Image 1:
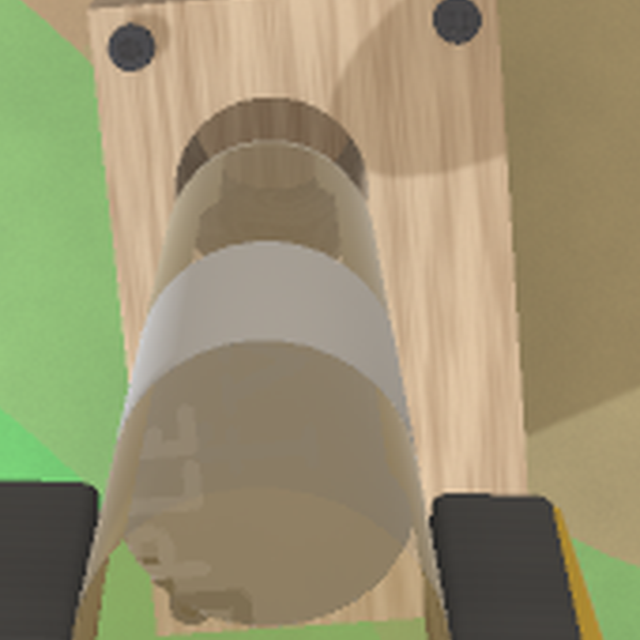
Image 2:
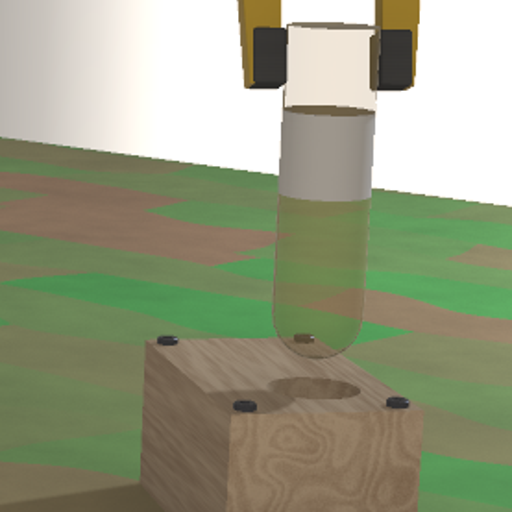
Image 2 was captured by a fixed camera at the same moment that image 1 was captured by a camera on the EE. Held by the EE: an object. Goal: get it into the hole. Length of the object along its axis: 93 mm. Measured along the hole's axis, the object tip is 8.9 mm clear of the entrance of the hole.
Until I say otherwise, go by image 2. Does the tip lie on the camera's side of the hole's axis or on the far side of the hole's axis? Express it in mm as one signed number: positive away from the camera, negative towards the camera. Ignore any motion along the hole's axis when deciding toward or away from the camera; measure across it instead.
0.0
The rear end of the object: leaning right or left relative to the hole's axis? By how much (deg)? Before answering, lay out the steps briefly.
Tip at (315, 357)
50 mm back along its center line: (325, 180)
If it were straight, that would be at (325, 180)
The difference has a component of 0.0 px left
At about 3.67 px/mm, that's 0.0 / 3.67 = 0.0 mm
Its rear end leans asin(0.0 / 50) = 0° that way
Final answer: 0°
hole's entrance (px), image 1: (271, 190)
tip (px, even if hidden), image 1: (271, 212)
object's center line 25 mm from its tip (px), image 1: (269, 284)
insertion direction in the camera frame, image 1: [0.03, -0.17, 0.98]
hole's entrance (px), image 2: (313, 388)
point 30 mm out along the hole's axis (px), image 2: (319, 283)
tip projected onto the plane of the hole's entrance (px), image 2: (313, 388)
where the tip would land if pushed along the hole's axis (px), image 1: (271, 190)
